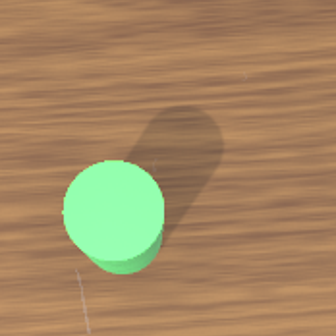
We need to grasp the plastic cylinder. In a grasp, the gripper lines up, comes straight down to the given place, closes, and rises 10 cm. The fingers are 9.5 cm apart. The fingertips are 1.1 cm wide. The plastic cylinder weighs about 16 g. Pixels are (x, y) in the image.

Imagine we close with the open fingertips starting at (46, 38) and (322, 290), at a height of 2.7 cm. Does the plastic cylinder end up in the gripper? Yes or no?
No
